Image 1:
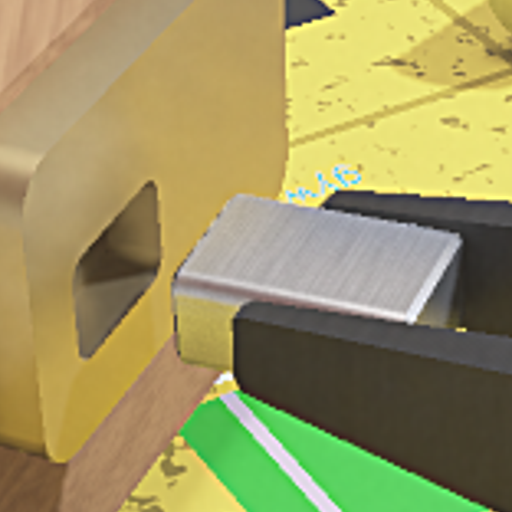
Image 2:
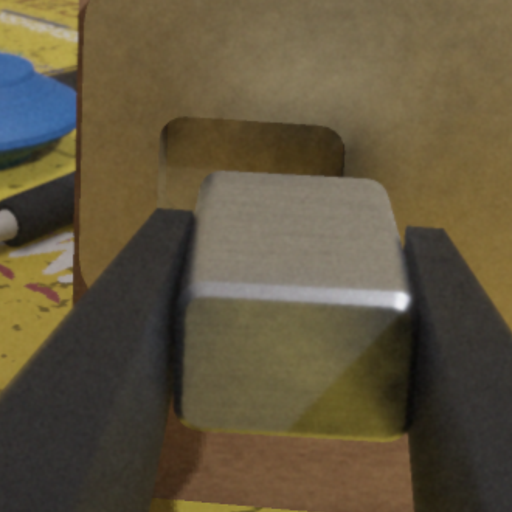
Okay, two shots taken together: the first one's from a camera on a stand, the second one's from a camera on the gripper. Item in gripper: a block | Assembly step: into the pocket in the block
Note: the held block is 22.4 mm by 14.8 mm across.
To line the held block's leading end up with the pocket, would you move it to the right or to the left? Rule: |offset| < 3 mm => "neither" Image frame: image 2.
left

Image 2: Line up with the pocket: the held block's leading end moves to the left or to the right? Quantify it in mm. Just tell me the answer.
left, 5.8 mm

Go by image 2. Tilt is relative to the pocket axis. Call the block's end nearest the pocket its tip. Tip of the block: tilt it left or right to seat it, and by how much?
Right by 2.3°

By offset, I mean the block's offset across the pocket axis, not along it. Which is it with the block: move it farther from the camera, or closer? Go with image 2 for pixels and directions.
Move it closer to the camera, 1.8 mm.

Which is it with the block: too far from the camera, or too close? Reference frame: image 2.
Too far from the camera, 1.8 mm.

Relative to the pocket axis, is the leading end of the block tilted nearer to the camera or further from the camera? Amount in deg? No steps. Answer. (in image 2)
further, 1.3 deg
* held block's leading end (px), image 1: (205, 276)
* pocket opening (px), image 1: (118, 269)
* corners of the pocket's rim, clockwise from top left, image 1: (156, 171), (163, 271), (80, 370), (70, 268)
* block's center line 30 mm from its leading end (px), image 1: (421, 318)
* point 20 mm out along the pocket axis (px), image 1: (258, 304)
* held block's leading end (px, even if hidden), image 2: (291, 231)
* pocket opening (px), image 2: (249, 181)
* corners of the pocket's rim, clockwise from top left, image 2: (159, 114), (346, 127), (338, 247), (155, 234)
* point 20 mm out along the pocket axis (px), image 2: (237, 246)
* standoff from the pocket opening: 9.7 mm
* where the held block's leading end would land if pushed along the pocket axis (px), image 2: (293, 201)
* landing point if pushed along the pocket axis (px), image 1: (139, 260)

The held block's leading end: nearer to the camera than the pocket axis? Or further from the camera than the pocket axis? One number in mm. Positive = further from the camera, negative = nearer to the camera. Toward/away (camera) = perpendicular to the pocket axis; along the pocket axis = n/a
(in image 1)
5.8

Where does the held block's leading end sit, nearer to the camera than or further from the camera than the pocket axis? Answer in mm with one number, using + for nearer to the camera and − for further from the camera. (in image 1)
-5.8

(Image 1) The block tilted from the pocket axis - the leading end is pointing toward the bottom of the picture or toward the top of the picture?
down

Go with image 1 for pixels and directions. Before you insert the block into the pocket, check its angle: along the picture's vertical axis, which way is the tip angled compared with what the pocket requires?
Down
